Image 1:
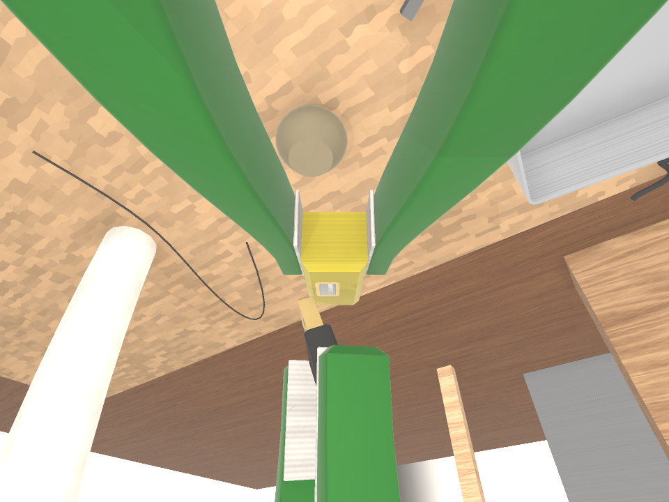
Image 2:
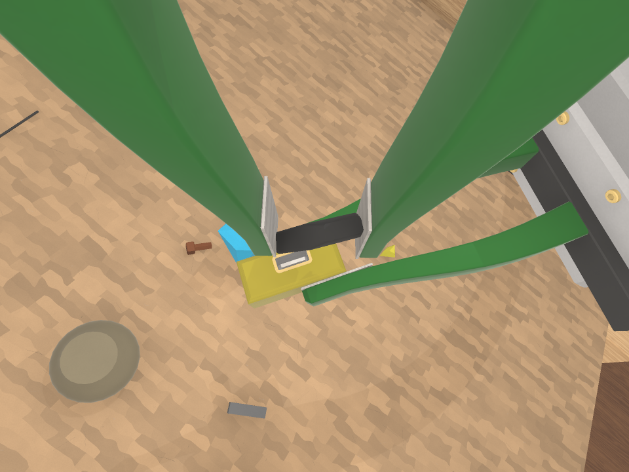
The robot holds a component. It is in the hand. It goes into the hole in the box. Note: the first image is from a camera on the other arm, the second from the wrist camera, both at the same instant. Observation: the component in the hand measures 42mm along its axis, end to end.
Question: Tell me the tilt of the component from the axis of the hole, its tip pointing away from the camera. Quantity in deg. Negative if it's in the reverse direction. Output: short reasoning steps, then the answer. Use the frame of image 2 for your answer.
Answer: Tip at (286, 240)
30 mm back along its center line: (323, 232)
If it were straight, that would be at (278, 211)
The difference has a component of 27.9 px towards the camera
At about 3.21 px/mm, that's 27.9 / 3.21 = 8.7 mm
Its rear end leans asin(8.7 / 30) = 17° that way, so its tip points away from the camera
Answer: 17
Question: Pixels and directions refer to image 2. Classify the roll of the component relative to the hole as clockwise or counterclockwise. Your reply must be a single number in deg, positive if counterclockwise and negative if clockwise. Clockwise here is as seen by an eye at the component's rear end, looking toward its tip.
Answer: -1
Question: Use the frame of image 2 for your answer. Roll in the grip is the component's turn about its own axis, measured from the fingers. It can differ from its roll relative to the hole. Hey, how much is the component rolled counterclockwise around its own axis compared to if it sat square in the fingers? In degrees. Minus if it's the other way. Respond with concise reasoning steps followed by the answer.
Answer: Across its tip, its midline runs from (284, 234) to (287, 246)
Square in the fingers, that would run from (286, 234) to (286, 246)
So it's rolled about 16° counterclockwise
Answer: 16
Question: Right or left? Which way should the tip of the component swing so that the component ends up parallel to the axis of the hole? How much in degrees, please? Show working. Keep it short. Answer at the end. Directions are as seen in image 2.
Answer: Tip at (286, 240)
30 mm back along its center line: (323, 232)
If it were straight, that would be at (278, 211)
The difference has a component of 38.1 px right
At about 3.4 px/mm, that's 38.1 / 3.4 = 11.2 mm
Its rear end leans asin(11.2 / 30) = 22° that way, so its tip points left
Answer: right, 22 degrees
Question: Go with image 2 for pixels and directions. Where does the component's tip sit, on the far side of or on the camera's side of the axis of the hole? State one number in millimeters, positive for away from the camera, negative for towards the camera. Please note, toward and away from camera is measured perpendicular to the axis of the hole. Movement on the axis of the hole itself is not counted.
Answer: 5.9
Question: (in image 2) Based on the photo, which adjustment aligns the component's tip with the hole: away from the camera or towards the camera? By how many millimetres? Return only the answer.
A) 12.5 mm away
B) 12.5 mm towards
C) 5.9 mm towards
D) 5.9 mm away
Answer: C
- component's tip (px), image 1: (307, 309)
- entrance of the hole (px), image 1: (327, 289)
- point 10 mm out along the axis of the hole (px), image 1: (327, 322)
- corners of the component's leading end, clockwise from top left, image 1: (297, 299), (313, 295), (316, 318), (302, 323)
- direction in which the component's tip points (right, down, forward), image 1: [-0.31, -0.68, 0.66]
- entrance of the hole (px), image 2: (292, 259)
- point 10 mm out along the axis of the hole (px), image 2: (290, 252)
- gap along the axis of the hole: 6.1 mm
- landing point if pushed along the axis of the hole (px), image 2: (287, 245)
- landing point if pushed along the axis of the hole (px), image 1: (307, 289)
